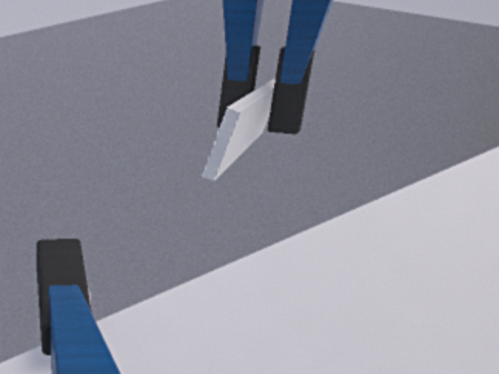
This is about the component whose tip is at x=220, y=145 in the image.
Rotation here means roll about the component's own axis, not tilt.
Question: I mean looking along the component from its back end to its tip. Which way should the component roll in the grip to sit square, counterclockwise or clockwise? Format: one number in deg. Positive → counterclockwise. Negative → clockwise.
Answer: -13
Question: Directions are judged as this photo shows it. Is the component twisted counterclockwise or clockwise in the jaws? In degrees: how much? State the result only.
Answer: clockwise, 13°
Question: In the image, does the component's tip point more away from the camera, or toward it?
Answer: toward
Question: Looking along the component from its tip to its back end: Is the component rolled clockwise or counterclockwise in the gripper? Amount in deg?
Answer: clockwise, 13°
